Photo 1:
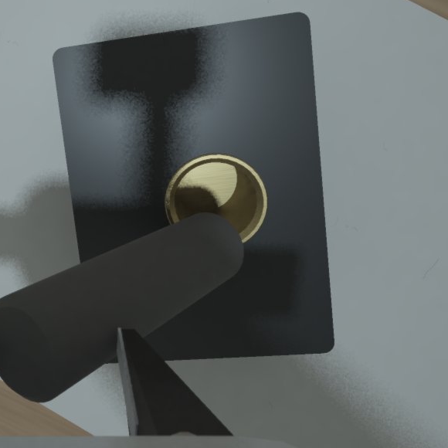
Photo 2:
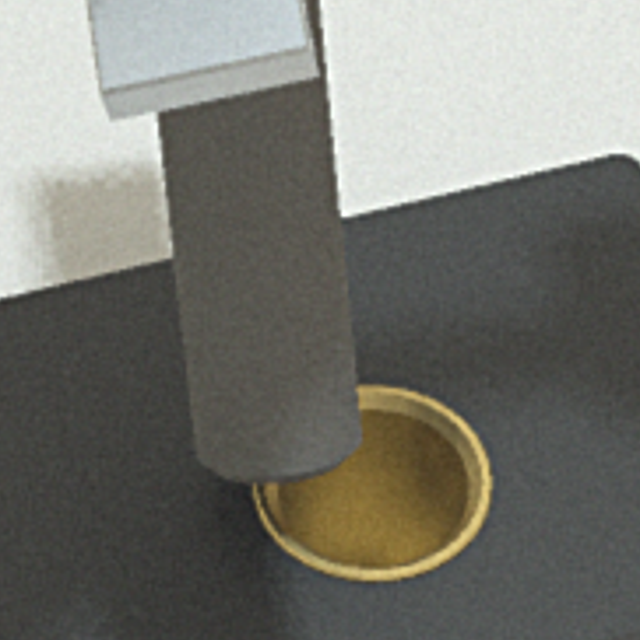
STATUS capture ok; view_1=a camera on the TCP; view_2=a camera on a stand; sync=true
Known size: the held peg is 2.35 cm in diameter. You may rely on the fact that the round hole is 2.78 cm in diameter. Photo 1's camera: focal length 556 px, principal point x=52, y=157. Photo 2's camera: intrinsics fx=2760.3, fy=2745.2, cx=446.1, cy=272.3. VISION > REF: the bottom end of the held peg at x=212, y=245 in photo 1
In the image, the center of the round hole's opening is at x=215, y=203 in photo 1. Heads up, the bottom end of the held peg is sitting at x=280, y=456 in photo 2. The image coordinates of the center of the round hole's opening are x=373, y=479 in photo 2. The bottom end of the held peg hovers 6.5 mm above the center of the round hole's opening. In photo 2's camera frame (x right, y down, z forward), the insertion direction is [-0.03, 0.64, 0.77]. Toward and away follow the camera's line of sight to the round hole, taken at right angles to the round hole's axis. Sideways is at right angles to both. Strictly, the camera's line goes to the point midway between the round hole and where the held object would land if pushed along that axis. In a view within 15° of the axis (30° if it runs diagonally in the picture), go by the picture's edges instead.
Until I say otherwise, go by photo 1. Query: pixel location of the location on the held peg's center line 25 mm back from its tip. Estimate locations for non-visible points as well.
x=175, y=265

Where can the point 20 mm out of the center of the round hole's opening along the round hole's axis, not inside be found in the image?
x=224, y=218

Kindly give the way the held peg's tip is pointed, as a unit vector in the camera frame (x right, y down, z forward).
[0.65, -0.12, 0.75]

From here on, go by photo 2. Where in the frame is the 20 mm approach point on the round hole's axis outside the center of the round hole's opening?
x=375, y=395

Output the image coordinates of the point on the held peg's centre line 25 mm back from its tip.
x=263, y=292

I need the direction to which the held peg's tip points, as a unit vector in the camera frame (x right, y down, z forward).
[0.08, 0.94, 0.33]

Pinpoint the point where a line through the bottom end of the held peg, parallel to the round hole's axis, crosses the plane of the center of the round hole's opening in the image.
x=281, y=483

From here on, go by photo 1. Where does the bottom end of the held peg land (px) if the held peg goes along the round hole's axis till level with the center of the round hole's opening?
x=209, y=239

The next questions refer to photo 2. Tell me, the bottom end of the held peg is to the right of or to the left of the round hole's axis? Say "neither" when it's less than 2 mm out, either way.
left

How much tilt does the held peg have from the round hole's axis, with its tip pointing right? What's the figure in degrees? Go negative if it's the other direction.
5

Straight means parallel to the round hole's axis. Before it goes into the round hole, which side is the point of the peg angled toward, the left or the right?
It's angled toward the right.

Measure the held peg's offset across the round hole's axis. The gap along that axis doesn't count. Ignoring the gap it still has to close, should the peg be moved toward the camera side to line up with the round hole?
No

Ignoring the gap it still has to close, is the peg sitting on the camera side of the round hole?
Yes

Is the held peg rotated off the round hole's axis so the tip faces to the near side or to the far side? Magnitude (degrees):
31° to the near side

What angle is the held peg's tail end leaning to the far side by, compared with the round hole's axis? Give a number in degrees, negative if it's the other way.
31
